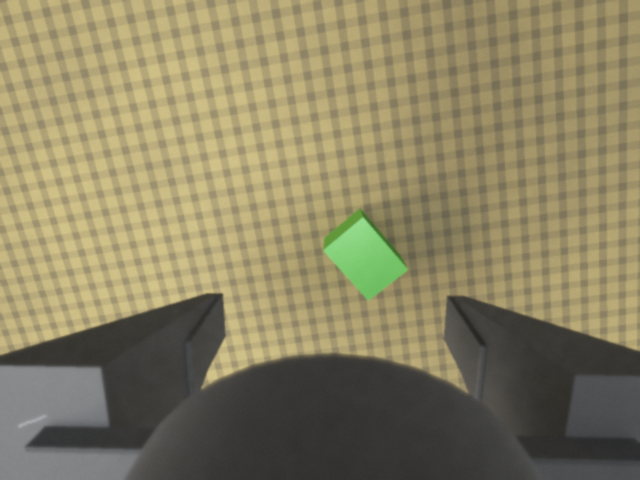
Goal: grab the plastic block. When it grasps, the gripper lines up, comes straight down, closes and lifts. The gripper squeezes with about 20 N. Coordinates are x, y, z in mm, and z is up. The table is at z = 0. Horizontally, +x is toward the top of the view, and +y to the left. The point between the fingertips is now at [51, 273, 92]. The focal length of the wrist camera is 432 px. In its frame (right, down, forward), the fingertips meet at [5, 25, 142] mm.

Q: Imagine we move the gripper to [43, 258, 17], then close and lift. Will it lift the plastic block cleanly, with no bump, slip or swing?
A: Yes.

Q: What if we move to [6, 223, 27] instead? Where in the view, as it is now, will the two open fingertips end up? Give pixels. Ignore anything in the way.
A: [361, 344] and [507, 346]

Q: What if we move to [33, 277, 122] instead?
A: [185, 419] and [450, 425]
